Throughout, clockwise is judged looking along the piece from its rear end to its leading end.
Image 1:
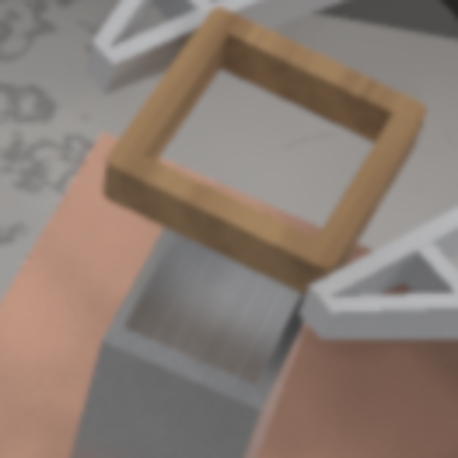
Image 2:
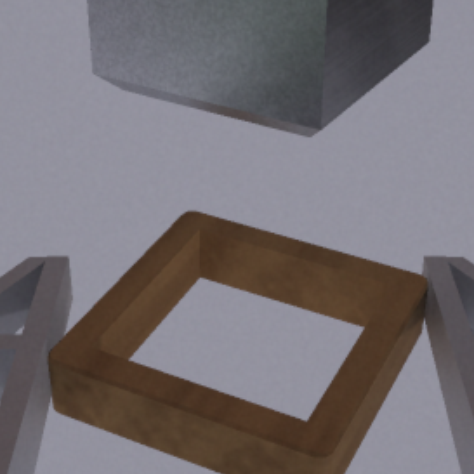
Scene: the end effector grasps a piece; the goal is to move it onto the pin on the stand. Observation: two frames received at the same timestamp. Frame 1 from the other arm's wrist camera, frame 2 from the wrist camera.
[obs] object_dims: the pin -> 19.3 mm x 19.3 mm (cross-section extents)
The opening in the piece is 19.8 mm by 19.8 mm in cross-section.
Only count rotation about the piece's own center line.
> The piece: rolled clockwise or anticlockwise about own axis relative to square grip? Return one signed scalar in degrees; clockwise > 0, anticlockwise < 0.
-26
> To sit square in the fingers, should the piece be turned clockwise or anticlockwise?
Clockwise
